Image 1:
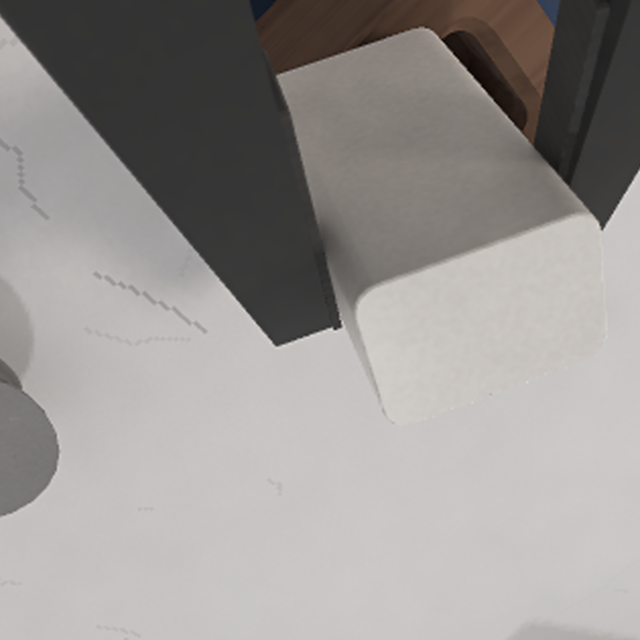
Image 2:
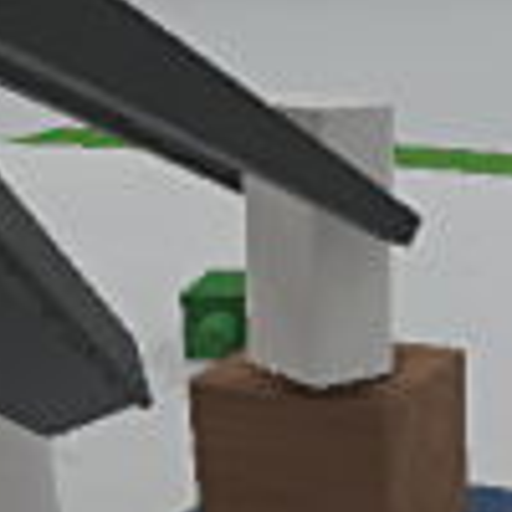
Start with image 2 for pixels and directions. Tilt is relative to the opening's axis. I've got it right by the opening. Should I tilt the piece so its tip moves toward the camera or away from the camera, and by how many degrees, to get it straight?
Tip away from the camera, 2°

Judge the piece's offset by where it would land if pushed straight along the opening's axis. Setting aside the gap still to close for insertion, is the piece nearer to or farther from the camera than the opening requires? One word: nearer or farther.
nearer

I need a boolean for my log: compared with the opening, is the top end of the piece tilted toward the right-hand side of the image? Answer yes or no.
yes

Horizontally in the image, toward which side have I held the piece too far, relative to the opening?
The left.

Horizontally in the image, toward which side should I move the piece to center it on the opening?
The right.

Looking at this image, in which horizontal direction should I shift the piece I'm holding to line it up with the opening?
To the right.
